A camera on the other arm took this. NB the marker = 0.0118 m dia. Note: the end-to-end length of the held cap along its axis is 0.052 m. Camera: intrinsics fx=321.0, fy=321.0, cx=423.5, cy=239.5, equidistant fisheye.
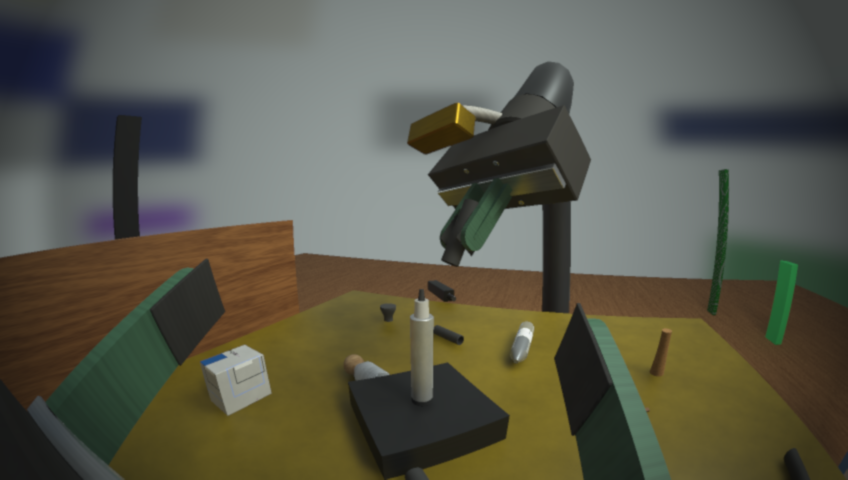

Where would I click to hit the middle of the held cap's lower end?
[449, 263]
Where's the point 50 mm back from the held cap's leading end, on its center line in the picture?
[472, 205]
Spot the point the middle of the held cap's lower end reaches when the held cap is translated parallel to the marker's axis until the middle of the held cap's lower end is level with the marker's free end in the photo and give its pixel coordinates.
[449, 287]
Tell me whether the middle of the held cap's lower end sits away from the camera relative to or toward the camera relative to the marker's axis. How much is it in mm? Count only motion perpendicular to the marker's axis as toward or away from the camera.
Unclear from this view: probably between 1.0 mm away and 14.0 mm away. I'd look again from closer, or from another side.
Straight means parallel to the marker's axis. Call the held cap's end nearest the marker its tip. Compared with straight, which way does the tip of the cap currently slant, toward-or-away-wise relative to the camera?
Toward the camera
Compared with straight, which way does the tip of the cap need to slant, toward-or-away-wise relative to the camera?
Away from the camera
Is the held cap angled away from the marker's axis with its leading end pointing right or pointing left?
left
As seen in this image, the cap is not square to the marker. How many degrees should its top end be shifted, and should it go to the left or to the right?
22 degrees, to the left
